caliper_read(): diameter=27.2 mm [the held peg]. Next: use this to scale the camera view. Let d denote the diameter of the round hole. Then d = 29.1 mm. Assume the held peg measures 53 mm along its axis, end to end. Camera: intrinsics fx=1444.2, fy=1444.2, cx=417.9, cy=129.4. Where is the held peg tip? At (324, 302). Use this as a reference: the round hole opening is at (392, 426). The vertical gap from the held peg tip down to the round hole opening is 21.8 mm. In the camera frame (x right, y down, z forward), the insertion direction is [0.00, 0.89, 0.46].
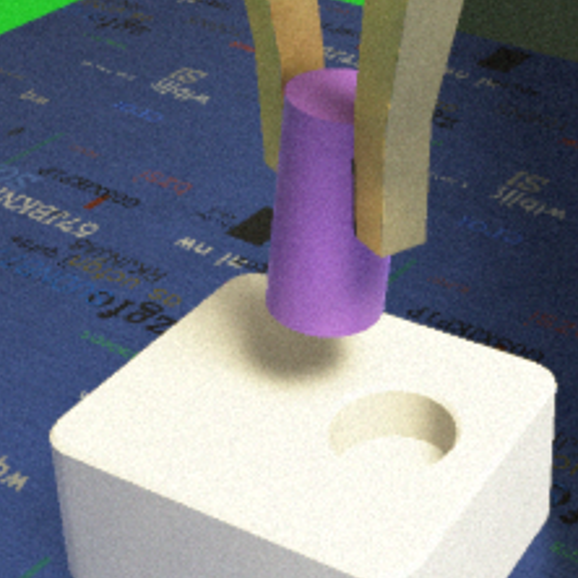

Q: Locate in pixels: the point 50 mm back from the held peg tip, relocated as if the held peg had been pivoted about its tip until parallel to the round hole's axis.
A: (317, 108)
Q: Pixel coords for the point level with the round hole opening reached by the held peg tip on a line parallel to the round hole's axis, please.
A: (327, 379)
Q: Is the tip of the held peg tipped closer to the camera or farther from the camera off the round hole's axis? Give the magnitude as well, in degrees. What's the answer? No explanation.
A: Closer, 1 deg
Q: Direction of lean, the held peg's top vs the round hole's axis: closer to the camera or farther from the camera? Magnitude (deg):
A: Farther, 1 deg
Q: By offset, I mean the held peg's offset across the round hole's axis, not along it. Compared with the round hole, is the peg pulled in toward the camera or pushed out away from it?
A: Pushed out
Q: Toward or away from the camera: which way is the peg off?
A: Away from the camera
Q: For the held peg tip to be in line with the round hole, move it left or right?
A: Right
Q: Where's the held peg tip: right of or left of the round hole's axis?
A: Left
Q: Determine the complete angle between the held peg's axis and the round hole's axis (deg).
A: 7 deg
